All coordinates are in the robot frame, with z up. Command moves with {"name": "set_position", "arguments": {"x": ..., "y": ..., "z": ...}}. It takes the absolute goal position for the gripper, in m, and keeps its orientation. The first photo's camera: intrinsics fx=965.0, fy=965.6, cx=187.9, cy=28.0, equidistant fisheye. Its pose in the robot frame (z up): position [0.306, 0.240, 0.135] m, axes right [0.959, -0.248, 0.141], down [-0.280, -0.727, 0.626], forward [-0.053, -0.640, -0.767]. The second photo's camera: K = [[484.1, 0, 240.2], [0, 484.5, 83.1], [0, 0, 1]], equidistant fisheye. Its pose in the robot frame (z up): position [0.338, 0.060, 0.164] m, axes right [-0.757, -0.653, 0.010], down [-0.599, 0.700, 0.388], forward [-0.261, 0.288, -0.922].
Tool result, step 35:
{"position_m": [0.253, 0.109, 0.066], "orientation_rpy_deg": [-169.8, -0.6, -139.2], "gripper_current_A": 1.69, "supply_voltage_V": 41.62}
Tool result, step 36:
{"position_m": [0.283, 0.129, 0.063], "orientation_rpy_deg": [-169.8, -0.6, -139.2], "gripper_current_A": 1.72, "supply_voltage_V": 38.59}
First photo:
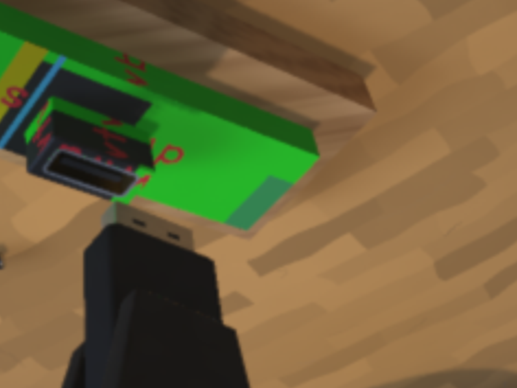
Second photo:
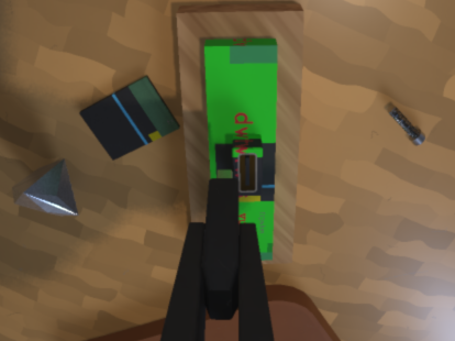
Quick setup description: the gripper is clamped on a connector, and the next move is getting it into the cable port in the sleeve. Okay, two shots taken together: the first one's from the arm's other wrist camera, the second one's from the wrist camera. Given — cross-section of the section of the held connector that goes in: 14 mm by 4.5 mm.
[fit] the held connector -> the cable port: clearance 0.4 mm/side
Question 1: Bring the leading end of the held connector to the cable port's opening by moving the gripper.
{"name": "set_position", "arguments": {"x": 0.275, "y": 0.127, "z": 0.049}}
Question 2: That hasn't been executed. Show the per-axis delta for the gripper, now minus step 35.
[0.030, 0.020, -0.003]
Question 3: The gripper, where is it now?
[0.283, 0.129, 0.063]
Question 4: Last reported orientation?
[-169.8, -0.6, -139.2]
